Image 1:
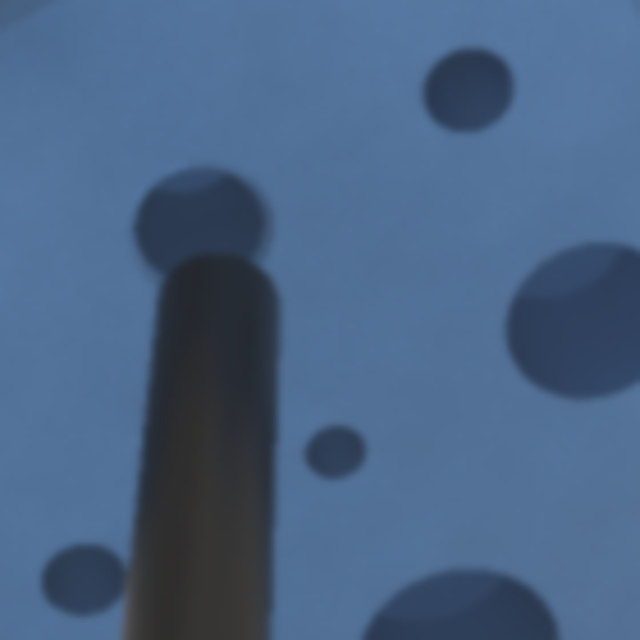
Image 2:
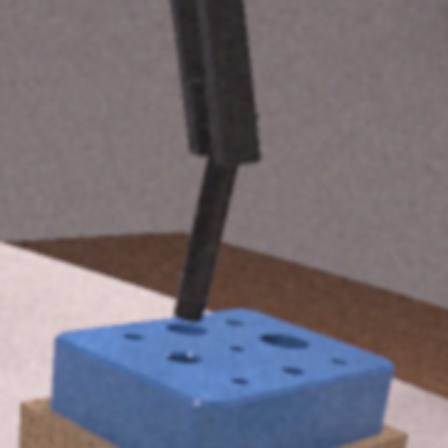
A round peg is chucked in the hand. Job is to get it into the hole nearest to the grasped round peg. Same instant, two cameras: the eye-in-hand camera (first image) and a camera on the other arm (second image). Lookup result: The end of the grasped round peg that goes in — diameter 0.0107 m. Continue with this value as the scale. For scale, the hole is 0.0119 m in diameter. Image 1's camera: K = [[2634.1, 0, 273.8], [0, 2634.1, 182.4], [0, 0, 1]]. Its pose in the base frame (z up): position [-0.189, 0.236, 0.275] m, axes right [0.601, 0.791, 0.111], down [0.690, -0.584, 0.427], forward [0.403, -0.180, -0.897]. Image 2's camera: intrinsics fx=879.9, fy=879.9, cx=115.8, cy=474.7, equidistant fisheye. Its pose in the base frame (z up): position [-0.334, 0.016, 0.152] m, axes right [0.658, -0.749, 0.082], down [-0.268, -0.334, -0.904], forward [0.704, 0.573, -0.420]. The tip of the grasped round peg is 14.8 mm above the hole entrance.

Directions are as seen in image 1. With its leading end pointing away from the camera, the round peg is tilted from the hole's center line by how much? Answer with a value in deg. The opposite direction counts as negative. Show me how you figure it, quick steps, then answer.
If it were straight, the round peg would be seen about 29° from end-on
It's seen about 32° from end-on
Its back end leans 32 - 29 = 3° away from the camera, so its leading end points towards the camera
Answer: -3
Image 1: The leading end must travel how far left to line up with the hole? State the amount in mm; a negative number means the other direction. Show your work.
Leading end at x=218, y=306, hole at x=200, y=230
Gap along the axis ≈ 14.8 mm
Pushed straight in, it lands at x=203, y=229
Its miss has a component of 3.5 px right
Scale that way ≈ 11.11 px/mm
Offset = 3.5 / 11.11 = 0.3 mm
Answer: +0.3
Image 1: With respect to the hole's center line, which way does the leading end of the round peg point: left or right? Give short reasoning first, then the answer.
Leading end at x=218, y=306
30 mm back along its center line: x=204, y=520
If it were straight, that would be at x=255, y=494
The difference has a component of 55.0 px left
At about 13.35 px/mm, that's 55.0 / 13.35 = 4.1 mm
Its back end leans asin(4.1 / 30) = 8° that way, so its leading end points right
Answer: Right
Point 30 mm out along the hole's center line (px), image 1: x=232, y=397
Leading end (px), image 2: x=187, y=316
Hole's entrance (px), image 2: x=183, y=357
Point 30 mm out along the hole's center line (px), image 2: x=193, y=273
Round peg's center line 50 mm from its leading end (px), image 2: x=219, y=176
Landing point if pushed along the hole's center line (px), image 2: x=183, y=357
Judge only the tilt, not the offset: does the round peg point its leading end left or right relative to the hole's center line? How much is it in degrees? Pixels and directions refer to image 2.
Left, 6°
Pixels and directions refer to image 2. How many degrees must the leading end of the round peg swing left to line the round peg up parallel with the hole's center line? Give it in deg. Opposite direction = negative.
-6
